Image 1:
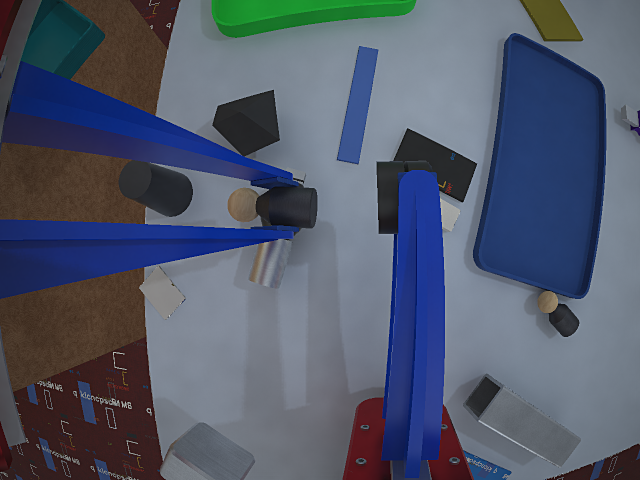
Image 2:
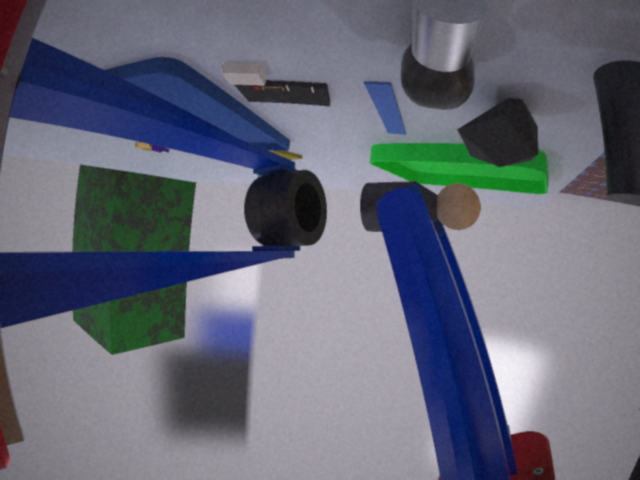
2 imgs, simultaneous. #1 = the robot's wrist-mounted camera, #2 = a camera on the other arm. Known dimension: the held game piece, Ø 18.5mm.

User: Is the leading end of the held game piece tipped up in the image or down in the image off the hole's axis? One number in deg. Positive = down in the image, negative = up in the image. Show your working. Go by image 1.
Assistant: Leading end at [314, 208]
30 mm back along its center line: [252, 205]
If it were straight, that would be at [252, 211]
The difference has a component of 6.0 px up in the image
At about 2.1 px/mm, that's 6.0 / 2.1 = 2.9 mm
Its back end leans asin(2.9 / 30) = 6° that way, so its leading end points down in the image
=> 6

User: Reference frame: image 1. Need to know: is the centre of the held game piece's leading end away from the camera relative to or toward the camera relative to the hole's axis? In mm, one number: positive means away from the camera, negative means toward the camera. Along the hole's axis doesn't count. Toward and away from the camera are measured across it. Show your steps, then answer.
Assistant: Image 1: leading end at [314, 208], hole at [377, 197]
Image 2: leading end at [367, 207], hole at [308, 207]
Let g be the gap along the axis, d the offset away from image 1's camera, and s the offset downward in image 1
s ≈ 3.9 mm
In image 1 it looks 28.7 mm out along the axis: 1.0 g = 28.7
In image 2 it looks 1.4 mm across the axis (down is positive): -0.96 d - 0.29 s = 1.4
Solving: g = 28.7 mm, d = -2.6 mm
=> -2.6

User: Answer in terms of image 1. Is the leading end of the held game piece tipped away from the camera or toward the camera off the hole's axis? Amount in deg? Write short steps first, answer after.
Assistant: Leading end at [314, 208]
30 mm back along its center line: [252, 205]
If it were straight, that would be at [252, 211]
The difference has a component of 0.3 px toward the camera
At about 0.76 px/mm, that's 0.3 / 0.76 = 0.4 mm
Its back end leans asin(0.4 / 30) = 1° that way, so its leading end points away from the camera
=> 1° away
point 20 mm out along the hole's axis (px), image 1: [333, 199]
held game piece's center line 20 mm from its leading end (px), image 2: [419, 206]
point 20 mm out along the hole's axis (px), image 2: [351, 204]
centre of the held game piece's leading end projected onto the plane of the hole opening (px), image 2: [303, 211]
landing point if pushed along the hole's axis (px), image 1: [377, 206]
